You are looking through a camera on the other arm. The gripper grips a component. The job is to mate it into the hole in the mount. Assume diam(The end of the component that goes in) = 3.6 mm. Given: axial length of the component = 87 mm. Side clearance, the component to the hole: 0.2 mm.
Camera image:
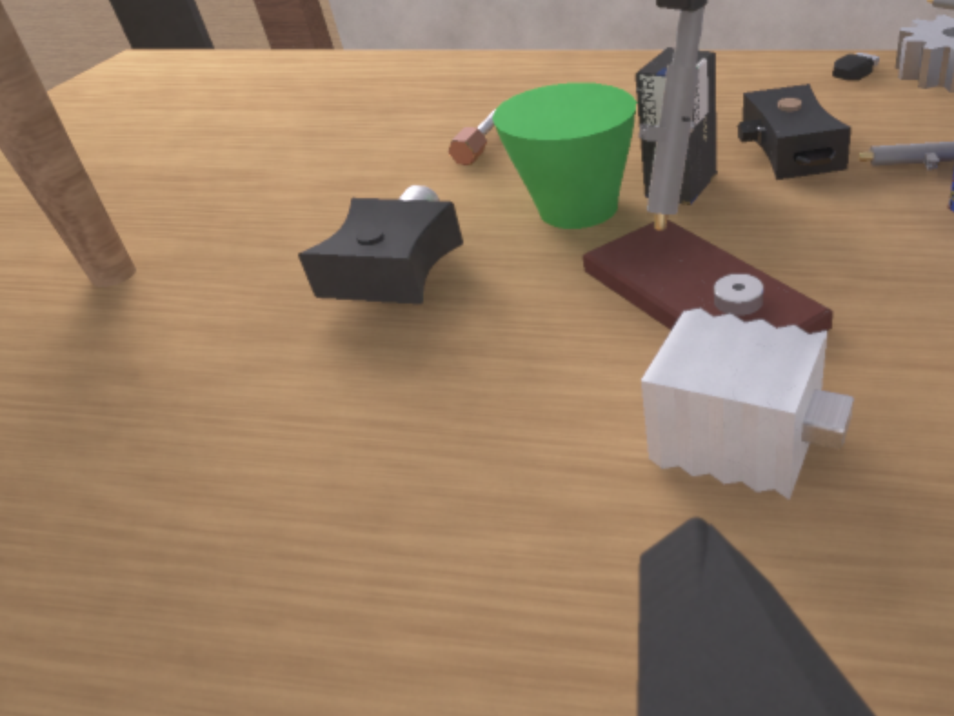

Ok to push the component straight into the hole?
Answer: No. Swing the component's top 11.5 degrees left and 18.9 degrees closer to the camera, pivoting on its tip. Shift the component 23 mm right and 4 mm closer to the camera. Then push it straight in.
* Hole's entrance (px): [738, 286]
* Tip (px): [659, 229]
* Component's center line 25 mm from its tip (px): [672, 142]
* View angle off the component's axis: 78.8 degrees
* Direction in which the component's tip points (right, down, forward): [-0.15, 0.92, 0.37]
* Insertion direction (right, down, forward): [0.05, 0.76, 0.65]
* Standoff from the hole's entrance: 19 mm
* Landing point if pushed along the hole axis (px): [663, 282]
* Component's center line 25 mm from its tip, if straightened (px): [653, 148]
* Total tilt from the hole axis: 22.0 degrees
